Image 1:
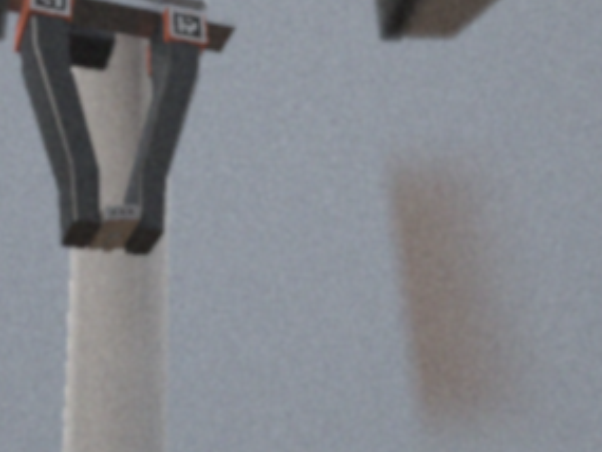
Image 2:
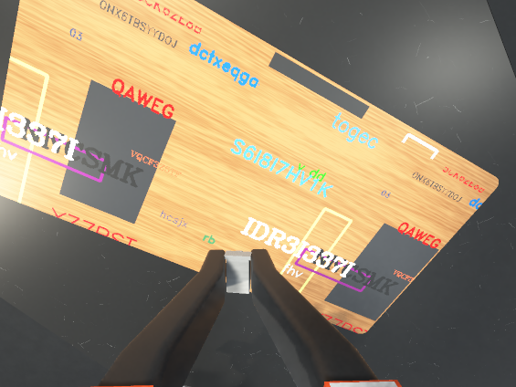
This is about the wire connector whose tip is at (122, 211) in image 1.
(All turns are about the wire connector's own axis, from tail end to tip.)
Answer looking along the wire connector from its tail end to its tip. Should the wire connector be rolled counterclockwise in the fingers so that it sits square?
Yes
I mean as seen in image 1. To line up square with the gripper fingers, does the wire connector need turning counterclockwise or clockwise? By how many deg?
9° clockwise
